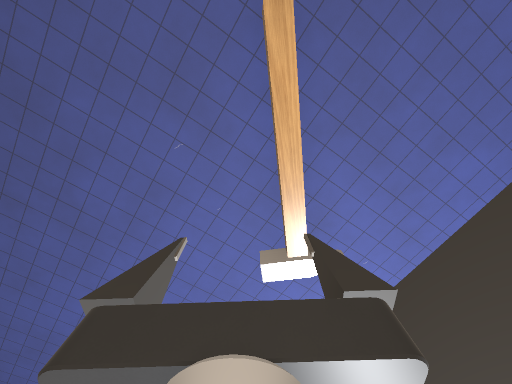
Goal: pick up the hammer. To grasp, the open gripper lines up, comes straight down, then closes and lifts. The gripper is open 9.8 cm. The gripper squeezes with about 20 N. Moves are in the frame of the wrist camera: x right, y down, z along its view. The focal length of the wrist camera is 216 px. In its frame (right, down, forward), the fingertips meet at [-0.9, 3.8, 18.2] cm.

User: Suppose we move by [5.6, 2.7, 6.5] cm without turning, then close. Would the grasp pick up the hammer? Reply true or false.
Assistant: true

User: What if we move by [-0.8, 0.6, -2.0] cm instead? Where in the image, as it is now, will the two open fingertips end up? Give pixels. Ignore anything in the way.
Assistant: [168, 252] and [298, 248]
